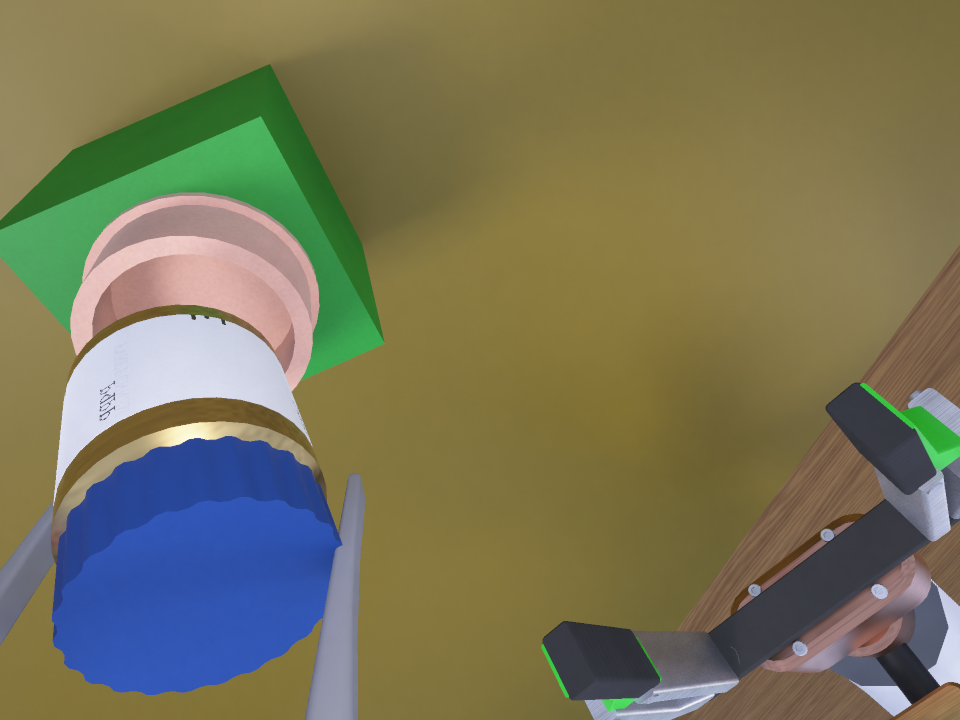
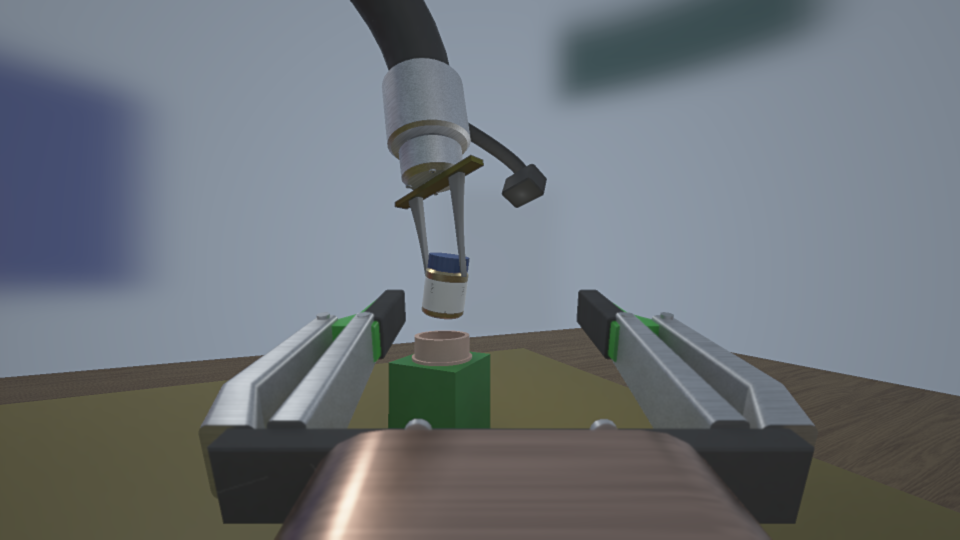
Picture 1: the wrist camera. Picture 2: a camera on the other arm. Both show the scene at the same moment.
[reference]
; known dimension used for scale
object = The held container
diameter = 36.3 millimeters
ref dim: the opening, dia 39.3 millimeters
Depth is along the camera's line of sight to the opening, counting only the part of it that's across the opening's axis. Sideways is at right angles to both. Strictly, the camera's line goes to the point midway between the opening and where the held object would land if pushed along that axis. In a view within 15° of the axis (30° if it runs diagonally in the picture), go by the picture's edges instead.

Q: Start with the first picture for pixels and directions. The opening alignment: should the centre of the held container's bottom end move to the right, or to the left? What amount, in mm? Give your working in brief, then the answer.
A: Leading end at (180, 386), opening at (198, 340)
Gap along the axis ≈ 18.2 mm
Pushed straight in, it lands at (193, 337)
Its miss has a component of 5.5 px to the left
Scale that way ≈ 5.17 px/mm
Offset = 5.5 / 5.17 = 1.1 mm
Answer: right, 1.1 mm

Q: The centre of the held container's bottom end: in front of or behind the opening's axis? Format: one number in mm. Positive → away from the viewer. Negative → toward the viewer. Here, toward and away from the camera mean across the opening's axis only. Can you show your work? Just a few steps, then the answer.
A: The first picture: leading end at (180, 386), opening at (198, 340)
The second picture: leading end at (442, 313), opening at (442, 334)
Let g be the gap along the axis, d the offset away from the first picture's camera, and s the offset to the right in the first picture
s ≈ -1.1 mm
In the first picture it looks 9.2 mm out along the axis: 0.53 g + 0.85 d + 0.01 s = 9.2
In the second picture it looks 18.1 mm out along the axis: 0.98 g - 0.05 d - 0.17 s = 18.1
Solving: g = 18.3 mm, d = -0.5 mm
Answer: -0.5

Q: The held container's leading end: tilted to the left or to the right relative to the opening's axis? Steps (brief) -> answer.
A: Leading end at (180, 386)
50 mm back along its center line: (212, 597)
If it were straight, that would be at (123, 619)
The difference has a component of 82.6 px to the right
At about 8.62 px/mm, that's 82.6 / 8.62 = 9.6 mm
Its tail end leans asin(9.6 / 50) = 11° that way, so its leading end points to the left
Answer: left

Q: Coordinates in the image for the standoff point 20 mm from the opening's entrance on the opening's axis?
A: (185, 395)

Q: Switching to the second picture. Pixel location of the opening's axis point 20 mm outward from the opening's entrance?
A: (442, 311)

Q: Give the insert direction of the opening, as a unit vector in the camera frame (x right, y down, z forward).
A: [0.00, 1.00, -0.02]

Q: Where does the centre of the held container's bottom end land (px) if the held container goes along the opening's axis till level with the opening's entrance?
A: (442, 334)
